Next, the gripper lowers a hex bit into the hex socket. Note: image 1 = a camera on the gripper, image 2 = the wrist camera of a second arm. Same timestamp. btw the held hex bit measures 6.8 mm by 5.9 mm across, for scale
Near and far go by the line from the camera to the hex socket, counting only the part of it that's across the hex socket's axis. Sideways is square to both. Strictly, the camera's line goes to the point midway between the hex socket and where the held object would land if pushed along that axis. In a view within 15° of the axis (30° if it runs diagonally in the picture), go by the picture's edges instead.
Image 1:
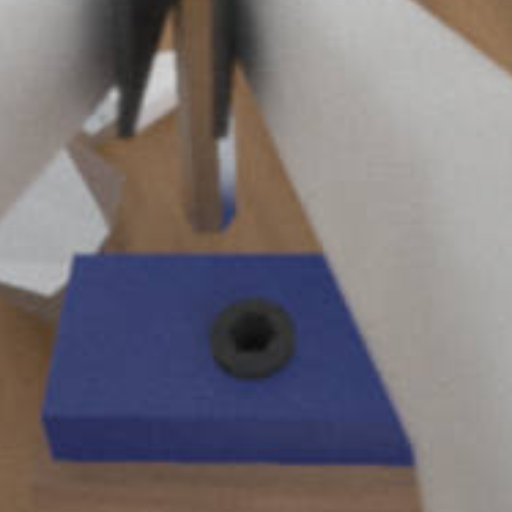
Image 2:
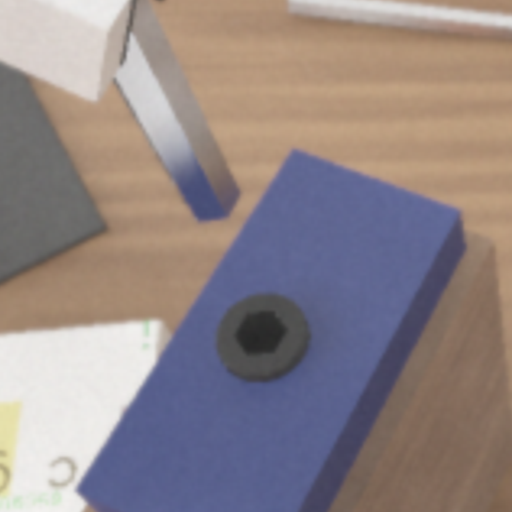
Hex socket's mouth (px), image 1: (252, 332)
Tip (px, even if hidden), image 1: (210, 217)
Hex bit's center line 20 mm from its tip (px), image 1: (205, 106)
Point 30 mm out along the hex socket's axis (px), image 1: (238, 193)
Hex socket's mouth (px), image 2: (260, 332)
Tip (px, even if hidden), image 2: (213, 200)
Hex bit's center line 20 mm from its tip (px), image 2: (164, 108)
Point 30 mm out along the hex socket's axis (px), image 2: (205, 219)
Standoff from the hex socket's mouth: 27.5 mm
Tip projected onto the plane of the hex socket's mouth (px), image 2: (262, 304)
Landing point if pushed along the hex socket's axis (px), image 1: (225, 344)
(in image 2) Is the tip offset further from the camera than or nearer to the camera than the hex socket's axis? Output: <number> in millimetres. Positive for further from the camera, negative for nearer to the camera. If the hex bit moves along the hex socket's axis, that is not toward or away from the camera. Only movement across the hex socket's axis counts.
+3.8
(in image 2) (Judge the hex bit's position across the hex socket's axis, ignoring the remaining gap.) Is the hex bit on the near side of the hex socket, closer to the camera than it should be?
No
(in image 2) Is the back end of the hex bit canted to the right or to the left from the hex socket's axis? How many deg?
1.4 degrees left
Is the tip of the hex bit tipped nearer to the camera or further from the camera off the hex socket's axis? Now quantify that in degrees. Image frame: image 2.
2.6 degrees further
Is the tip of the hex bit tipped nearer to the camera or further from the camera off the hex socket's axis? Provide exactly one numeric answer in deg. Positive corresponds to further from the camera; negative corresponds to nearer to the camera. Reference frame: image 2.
+2.6
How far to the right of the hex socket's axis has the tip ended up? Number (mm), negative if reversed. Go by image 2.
+1.7
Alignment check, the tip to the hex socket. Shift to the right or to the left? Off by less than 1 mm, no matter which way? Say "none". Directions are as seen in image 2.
Left
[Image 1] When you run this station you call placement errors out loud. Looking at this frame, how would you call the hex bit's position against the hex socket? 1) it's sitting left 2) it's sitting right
1
